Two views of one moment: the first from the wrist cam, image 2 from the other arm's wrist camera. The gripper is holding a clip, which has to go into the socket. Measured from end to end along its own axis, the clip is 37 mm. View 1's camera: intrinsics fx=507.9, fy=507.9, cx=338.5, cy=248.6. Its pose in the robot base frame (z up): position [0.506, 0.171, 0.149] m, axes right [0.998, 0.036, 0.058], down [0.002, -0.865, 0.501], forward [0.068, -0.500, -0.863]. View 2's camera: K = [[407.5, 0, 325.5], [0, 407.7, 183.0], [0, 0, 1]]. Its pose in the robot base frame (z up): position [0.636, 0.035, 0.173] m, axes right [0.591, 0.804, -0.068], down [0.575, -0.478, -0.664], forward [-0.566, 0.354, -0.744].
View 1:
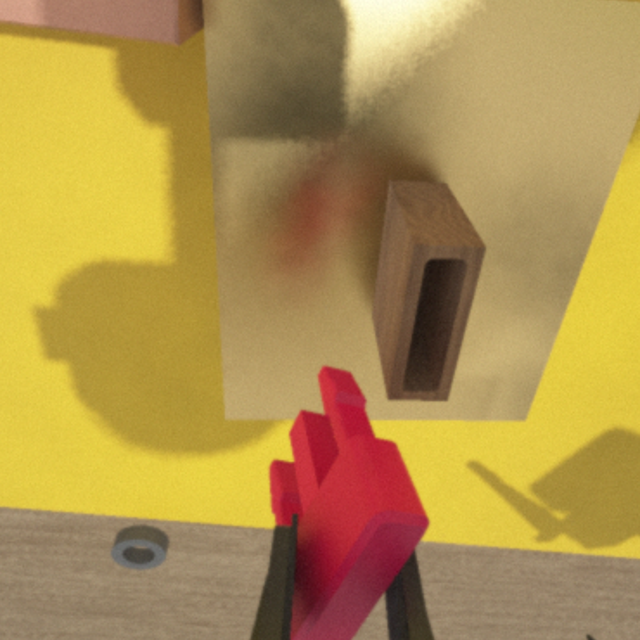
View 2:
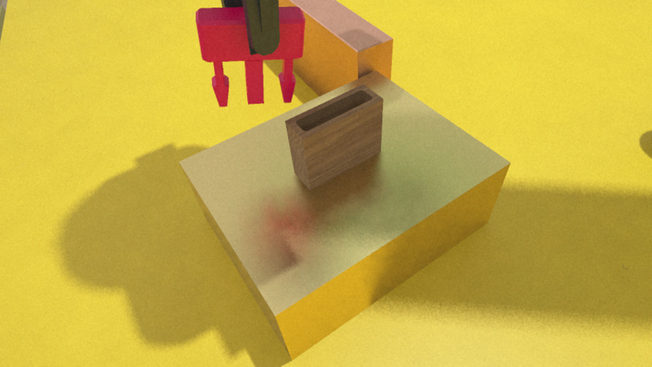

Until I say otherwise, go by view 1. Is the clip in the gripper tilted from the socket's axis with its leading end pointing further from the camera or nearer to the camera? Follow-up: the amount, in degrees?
Further, 4 degrees
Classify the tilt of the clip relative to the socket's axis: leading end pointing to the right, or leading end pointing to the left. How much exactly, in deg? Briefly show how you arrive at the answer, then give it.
Leading end at (308, 422)
30 mm back along its center line: (341, 559)
If it were straight, that would be at (310, 573)
The difference has a component of 33.1 px to the right
At about 6.35 px/mm, that's 33.1 / 6.35 = 5.2 mm
Its tail end leans asin(5.2 / 30) = 10° that way, so its leading end points to the left
So: Left, 10 degrees
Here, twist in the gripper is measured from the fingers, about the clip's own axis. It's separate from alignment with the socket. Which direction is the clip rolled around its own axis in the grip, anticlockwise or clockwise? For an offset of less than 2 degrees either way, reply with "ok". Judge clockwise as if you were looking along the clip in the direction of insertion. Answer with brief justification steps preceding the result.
Across its leading end, its midline runs from (294, 419) to (323, 425)
Square in the fingers, that would run from (292, 424) to (324, 420)
So it's rolled about 22° clockwise
So: Clockwise
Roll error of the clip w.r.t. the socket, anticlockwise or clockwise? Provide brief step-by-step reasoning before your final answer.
Across its leading end, its midline runs from (294, 419) to (323, 425)
Matched to the socket, that would run from (292, 424) to (324, 420)
So it's rolled about 22° clockwise
So: Clockwise
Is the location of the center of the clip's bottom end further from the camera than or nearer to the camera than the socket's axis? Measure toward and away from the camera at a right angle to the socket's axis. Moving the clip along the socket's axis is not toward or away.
Further
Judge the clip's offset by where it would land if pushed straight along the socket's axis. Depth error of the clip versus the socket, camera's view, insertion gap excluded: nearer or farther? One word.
farther
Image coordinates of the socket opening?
(432, 330)
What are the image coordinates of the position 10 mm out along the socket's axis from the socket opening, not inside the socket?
(444, 366)
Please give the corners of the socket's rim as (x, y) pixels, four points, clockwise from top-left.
(426, 257), (469, 259), (437, 392), (401, 391)
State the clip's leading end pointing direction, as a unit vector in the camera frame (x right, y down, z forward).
[-0.22, -0.41, 0.88]
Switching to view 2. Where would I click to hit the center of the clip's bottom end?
(255, 99)
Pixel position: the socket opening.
(334, 109)
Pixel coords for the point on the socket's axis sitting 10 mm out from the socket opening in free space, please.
(333, 88)
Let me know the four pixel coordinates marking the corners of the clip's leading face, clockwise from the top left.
(218, 95), (289, 91), (291, 102), (219, 107)
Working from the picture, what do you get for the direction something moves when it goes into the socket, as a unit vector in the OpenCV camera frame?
[0.07, 0.66, 0.74]
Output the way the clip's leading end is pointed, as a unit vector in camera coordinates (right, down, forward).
[-0.10, 0.60, 0.79]
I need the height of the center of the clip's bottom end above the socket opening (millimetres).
2.5 mm
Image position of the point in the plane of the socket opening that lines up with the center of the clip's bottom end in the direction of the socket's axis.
(256, 104)
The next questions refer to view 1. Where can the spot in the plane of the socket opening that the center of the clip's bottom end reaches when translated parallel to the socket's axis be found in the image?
(308, 412)
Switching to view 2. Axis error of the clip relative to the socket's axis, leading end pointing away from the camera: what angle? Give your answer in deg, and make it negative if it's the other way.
6
